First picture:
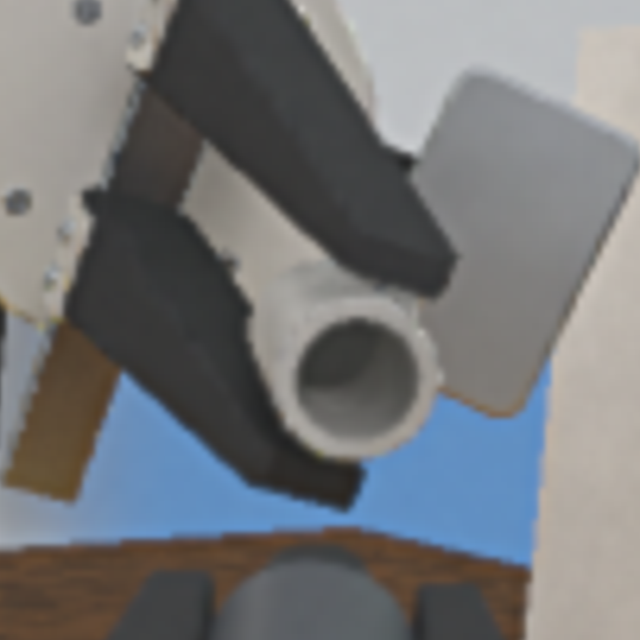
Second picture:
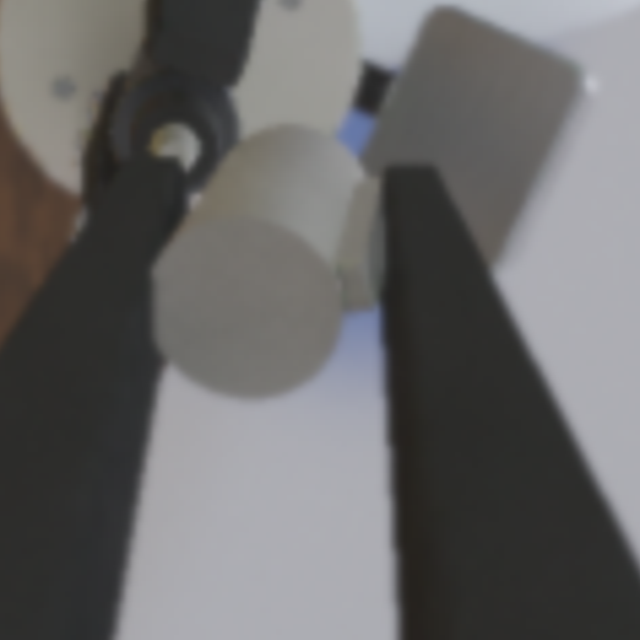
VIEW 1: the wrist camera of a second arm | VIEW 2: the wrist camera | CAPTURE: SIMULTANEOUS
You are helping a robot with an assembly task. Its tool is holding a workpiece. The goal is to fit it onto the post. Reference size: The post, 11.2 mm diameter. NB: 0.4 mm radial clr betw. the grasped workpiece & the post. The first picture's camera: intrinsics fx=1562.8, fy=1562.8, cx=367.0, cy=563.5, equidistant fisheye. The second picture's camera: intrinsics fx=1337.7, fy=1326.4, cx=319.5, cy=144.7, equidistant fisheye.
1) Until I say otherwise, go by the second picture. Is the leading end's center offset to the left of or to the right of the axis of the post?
Right
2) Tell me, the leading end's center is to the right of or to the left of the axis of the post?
Right
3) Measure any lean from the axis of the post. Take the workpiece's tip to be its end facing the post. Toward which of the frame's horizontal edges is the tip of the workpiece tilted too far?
Toward the top edge
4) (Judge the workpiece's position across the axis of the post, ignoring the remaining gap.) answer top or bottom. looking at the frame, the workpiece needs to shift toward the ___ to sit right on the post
top
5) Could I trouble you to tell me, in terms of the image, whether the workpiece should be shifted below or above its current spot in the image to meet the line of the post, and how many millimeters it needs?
Above, 1.8 mm
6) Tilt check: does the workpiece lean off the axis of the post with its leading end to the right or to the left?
Right
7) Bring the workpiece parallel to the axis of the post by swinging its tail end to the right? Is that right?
Yes
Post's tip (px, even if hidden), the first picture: (318, 560)
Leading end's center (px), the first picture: (357, 380)
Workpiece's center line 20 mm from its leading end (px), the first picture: (331, 345)
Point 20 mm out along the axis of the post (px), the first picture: (325, 473)
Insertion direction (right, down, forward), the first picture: [-0.01, 0.44, -0.90]
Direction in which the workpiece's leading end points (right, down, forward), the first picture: [0.14, 0.30, -0.94]
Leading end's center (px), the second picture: (292, 198)
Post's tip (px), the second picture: (173, 157)
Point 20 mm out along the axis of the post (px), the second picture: (170, 194)
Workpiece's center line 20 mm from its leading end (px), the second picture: (264, 263)
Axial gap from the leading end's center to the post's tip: 14.7 mm
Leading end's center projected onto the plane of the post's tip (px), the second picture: (282, 171)
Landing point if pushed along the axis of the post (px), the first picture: (355, 436)
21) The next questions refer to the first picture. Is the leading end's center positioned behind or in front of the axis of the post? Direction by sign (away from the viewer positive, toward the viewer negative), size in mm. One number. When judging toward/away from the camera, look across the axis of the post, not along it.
-12.0
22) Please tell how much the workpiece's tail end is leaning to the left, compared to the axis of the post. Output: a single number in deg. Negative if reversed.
8
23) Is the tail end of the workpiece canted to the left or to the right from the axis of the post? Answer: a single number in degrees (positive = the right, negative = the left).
-8
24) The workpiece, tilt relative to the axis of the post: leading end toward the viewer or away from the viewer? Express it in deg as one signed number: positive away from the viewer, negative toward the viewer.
-9
